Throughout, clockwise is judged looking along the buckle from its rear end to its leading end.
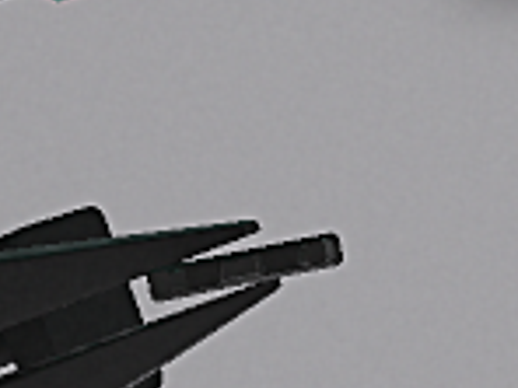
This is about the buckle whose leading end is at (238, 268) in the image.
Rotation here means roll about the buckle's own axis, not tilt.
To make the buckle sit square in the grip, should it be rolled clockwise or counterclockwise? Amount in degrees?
10° clockwise

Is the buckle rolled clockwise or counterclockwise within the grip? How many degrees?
10° counterclockwise
